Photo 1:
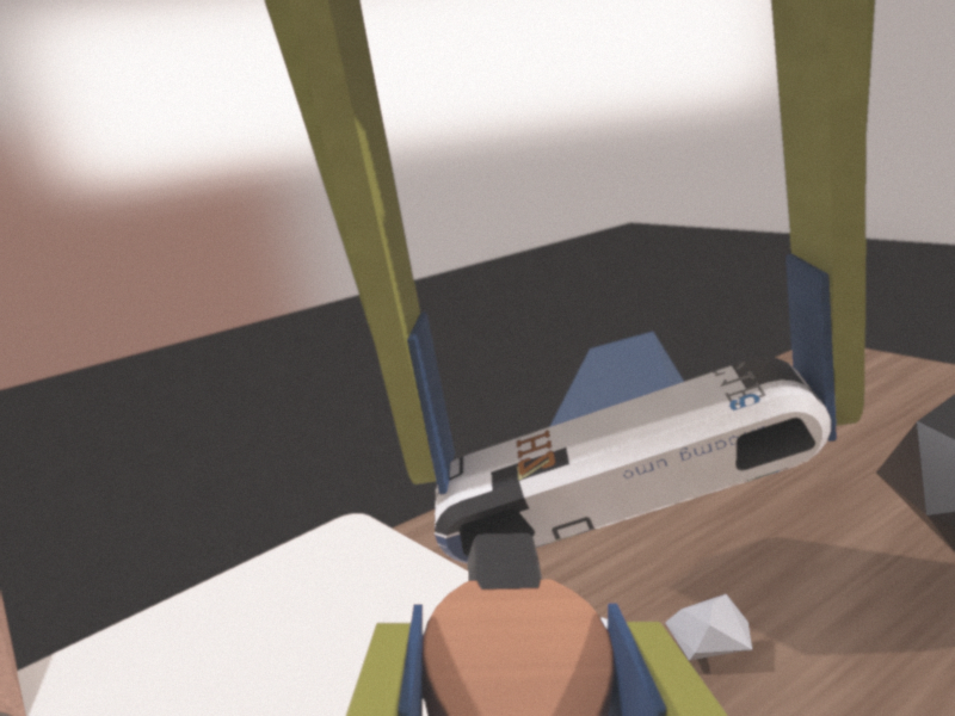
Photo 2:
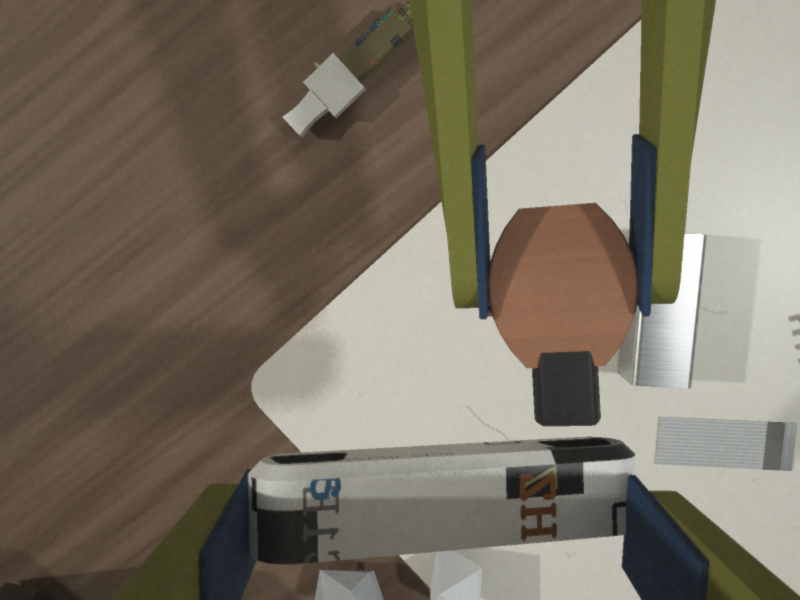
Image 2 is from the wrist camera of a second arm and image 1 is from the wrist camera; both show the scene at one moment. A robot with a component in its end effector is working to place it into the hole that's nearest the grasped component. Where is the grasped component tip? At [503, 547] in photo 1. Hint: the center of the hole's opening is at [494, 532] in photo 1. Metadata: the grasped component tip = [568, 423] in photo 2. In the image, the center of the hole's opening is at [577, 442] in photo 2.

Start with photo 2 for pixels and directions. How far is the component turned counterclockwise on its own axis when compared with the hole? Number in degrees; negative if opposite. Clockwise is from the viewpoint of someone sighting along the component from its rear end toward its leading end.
-22
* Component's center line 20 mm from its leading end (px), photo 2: [562, 321]
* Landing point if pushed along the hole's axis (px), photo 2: [568, 442]
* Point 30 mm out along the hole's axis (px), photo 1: [500, 662]

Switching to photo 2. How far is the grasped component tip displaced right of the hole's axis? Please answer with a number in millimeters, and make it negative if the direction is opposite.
-1.6

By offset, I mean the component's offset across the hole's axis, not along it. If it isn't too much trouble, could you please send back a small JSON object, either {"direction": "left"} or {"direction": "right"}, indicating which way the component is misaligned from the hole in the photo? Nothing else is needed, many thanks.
{"direction": "left"}

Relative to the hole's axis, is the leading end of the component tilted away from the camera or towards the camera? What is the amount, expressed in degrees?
1° away
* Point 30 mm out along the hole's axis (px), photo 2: [573, 288]

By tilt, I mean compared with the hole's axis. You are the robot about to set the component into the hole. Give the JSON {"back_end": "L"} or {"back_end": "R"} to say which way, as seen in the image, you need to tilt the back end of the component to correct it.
{"back_end": "R"}

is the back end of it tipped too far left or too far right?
left

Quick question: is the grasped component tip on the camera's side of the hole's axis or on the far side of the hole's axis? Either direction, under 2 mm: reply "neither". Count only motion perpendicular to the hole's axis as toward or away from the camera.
neither

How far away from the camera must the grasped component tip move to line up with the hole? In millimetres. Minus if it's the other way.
-0.5
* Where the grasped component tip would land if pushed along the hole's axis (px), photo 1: [502, 534]
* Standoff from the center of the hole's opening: 3.7 mm
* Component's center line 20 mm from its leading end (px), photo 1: [512, 630]

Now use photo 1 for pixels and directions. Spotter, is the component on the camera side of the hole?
No

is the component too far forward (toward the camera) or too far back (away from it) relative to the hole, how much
too far back, 0.7 mm
